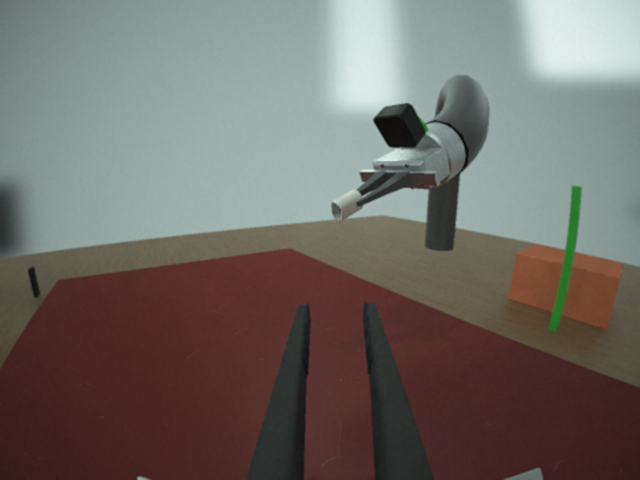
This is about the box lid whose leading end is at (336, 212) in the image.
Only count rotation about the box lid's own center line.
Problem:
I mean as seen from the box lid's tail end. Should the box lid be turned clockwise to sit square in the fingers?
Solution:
yes
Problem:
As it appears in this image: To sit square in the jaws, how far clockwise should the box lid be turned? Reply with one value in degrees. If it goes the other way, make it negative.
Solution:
-15
